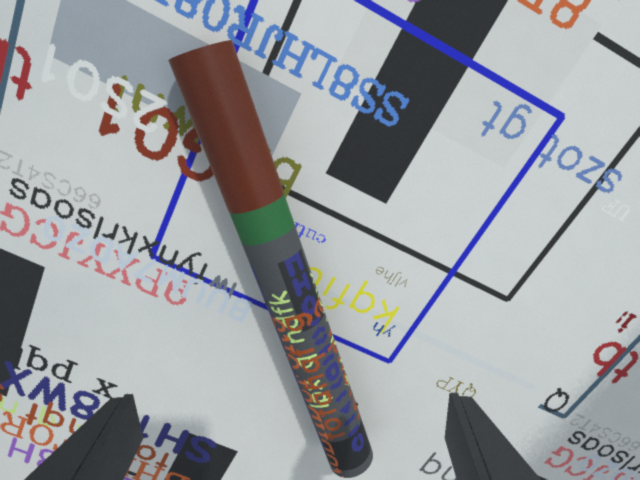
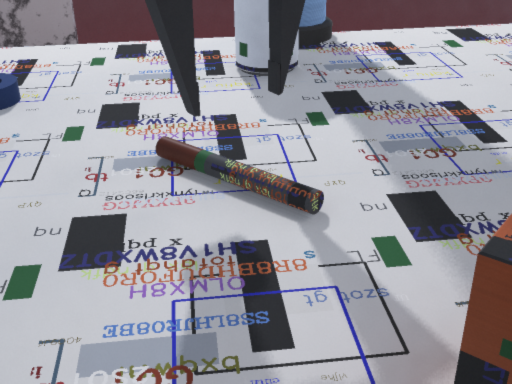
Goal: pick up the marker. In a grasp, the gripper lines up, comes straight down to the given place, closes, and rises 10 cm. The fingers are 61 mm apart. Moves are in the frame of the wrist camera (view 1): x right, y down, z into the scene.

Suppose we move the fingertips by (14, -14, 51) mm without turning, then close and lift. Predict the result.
It's held firmly, and lifts cleanly.

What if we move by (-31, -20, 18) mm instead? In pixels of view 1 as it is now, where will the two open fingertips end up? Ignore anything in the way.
(39, 304) and (292, 302)

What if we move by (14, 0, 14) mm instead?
(224, 391) and (490, 390)

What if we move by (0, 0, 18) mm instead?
(169, 386) and (424, 385)

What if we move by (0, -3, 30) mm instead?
(184, 362) and (414, 360)
